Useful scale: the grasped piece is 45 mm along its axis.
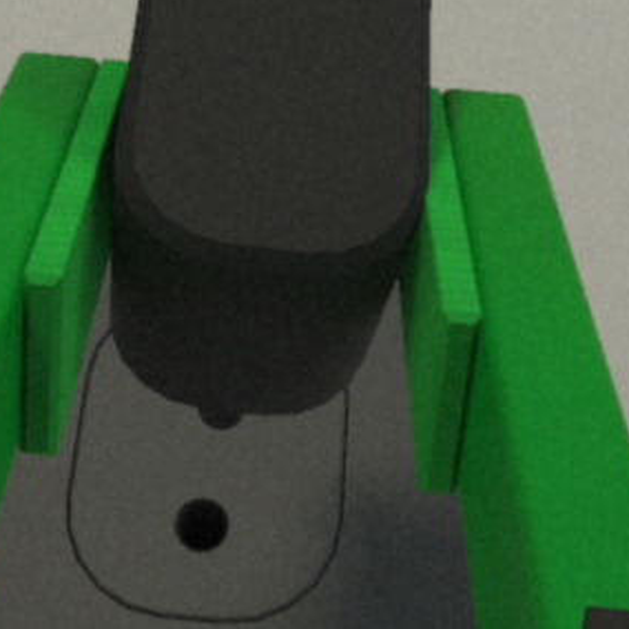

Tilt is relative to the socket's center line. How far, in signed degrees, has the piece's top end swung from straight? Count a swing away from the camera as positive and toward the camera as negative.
-2°
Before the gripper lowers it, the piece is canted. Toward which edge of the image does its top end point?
Right
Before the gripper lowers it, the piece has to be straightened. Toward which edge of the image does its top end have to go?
Left
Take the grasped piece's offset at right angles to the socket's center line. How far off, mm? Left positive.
-3 mm
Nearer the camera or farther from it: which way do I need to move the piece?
Farther from it.
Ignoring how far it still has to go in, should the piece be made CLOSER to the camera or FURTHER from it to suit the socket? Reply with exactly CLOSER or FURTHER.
FURTHER
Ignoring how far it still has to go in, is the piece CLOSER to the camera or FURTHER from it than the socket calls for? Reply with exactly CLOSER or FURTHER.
CLOSER
